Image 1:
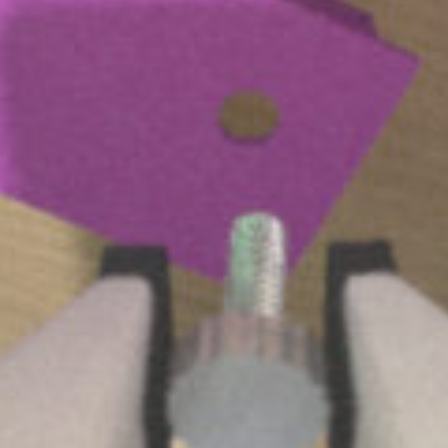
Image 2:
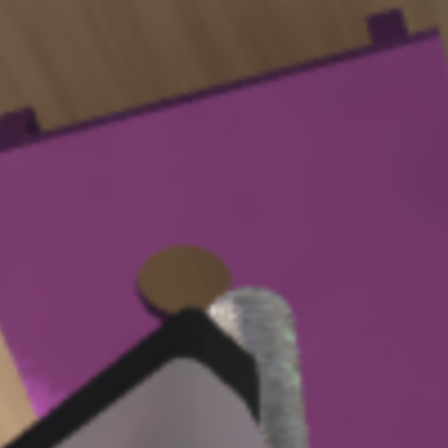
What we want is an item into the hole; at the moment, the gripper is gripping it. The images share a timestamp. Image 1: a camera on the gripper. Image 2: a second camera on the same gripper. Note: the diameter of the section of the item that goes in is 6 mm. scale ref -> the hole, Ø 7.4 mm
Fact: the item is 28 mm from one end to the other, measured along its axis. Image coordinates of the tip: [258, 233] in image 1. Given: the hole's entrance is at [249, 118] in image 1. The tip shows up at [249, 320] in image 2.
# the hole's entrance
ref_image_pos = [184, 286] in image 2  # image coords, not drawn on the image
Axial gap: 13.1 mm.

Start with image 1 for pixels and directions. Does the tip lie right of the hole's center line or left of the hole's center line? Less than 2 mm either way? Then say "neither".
neither
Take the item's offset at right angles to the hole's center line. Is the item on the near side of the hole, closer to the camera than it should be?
No
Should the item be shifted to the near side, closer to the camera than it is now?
Yes
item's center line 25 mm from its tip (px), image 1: [248, 393]
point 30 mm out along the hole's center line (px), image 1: [249, 277]
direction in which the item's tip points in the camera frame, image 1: [0.06, -0.40, 0.91]
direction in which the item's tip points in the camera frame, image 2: [-0.01, -0.45, 0.89]
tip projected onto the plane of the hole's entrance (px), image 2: [245, 223]
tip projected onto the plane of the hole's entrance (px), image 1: [257, 170]
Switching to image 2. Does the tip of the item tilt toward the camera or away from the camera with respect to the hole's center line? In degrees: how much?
toward, 2 degrees
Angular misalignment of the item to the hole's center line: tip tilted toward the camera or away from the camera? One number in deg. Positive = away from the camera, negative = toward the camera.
-2
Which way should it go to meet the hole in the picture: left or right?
Left
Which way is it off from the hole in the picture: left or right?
Right
